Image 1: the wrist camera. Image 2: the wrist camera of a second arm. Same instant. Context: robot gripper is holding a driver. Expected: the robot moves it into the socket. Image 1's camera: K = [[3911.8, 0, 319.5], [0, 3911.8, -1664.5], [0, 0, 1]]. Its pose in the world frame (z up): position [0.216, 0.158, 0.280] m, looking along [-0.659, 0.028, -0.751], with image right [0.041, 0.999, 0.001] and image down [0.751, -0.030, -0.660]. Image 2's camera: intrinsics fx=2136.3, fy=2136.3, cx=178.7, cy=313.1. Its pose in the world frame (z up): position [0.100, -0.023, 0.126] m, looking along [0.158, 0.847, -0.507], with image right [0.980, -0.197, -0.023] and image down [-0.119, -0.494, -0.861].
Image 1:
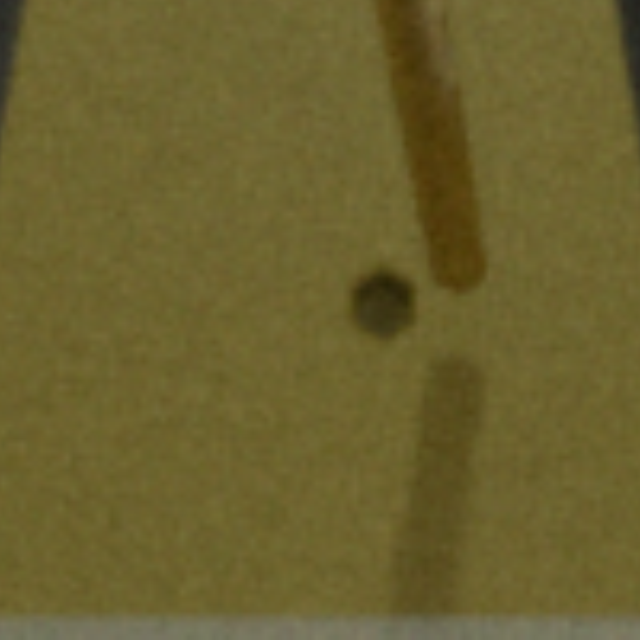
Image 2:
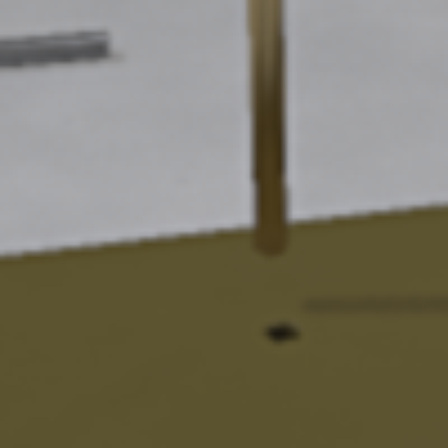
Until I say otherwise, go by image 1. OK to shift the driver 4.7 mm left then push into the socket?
Not yet. Swing the driver's top 5.1 degrees right and 2.1 degrees down in the image, pivoting on its tip. Turn it 2.4 degrees counterclockwise, as seen from its top. Then make that move, and slide it straight in.
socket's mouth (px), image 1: (382, 303)
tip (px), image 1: (459, 265)
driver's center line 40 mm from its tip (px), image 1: (414, 27)
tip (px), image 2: (271, 249)
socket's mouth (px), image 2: (282, 330)
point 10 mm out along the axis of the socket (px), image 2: (282, 248)
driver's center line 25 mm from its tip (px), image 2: (266, 40)
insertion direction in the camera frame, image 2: [0.02, 0.86, 0.51]
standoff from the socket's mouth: 7.4 mm
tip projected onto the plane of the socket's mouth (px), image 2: (271, 309)
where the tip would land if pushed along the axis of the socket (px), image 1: (455, 298)
